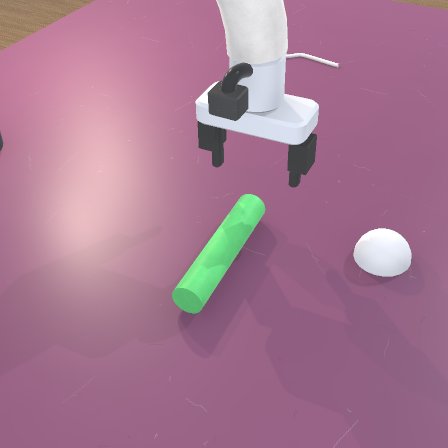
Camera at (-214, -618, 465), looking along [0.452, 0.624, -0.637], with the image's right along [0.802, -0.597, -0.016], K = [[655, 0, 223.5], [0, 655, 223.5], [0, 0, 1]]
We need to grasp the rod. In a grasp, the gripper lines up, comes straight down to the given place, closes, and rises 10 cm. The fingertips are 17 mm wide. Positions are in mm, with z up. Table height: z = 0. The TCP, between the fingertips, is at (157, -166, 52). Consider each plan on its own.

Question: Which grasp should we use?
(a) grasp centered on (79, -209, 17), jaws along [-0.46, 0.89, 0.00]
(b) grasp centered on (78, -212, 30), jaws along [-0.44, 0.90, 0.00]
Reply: (a)

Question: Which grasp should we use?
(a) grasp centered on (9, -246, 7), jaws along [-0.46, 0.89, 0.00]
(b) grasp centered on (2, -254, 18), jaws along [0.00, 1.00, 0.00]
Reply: (a)

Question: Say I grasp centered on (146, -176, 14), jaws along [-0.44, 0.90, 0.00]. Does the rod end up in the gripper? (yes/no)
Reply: yes

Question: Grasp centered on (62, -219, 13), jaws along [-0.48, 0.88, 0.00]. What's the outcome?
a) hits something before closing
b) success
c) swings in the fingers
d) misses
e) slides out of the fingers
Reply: b

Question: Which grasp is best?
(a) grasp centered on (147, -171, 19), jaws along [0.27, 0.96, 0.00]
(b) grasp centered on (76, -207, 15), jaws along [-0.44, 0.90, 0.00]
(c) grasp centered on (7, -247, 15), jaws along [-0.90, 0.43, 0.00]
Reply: (b)

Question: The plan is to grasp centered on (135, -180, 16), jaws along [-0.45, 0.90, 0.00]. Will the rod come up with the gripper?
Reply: Yes.
